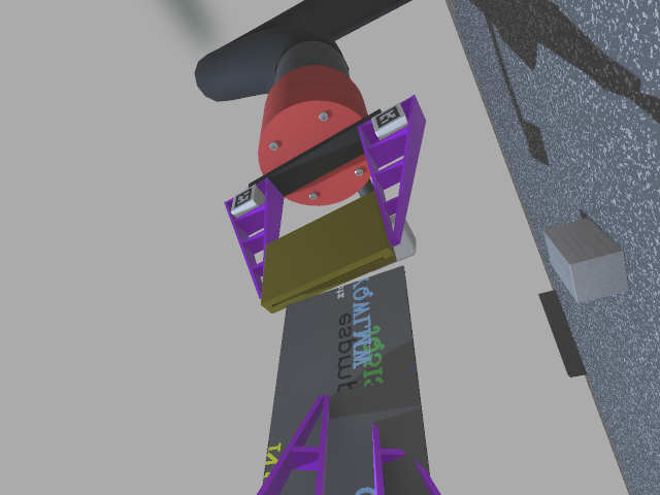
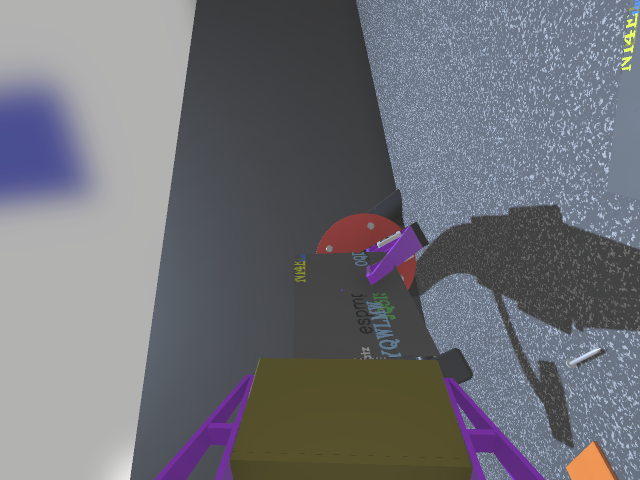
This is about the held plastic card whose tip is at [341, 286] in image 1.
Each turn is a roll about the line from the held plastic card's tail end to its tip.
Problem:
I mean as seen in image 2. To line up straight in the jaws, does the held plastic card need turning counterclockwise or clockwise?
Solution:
counterclockwise
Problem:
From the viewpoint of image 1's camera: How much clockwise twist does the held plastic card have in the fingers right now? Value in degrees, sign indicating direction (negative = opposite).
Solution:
-30
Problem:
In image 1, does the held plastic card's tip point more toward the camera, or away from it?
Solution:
away
